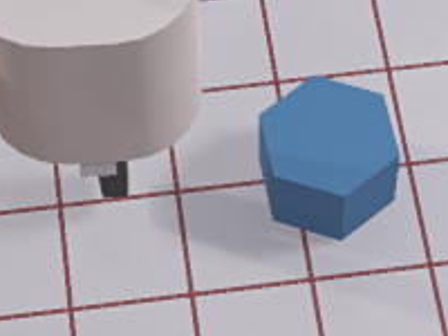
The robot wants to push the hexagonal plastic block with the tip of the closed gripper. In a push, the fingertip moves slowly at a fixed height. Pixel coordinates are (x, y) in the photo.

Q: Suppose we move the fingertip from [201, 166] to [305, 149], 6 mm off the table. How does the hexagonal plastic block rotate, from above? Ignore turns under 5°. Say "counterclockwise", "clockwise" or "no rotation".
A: clockwise

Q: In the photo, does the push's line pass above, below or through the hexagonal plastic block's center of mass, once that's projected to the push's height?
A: Above it

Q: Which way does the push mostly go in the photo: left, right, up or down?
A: right
